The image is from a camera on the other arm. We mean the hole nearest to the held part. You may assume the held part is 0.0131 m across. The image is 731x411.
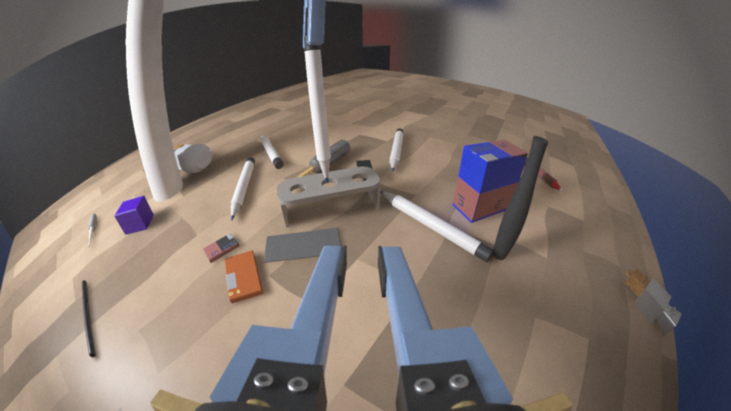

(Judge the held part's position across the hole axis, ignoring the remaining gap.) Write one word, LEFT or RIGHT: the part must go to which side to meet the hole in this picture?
RIGHT

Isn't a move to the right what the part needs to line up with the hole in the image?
Yes

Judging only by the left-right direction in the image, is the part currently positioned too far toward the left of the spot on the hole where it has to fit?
Yes

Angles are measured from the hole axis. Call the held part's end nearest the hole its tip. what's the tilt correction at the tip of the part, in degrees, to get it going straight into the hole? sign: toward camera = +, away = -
-7.0°

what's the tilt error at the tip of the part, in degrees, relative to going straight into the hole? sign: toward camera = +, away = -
+7.0°
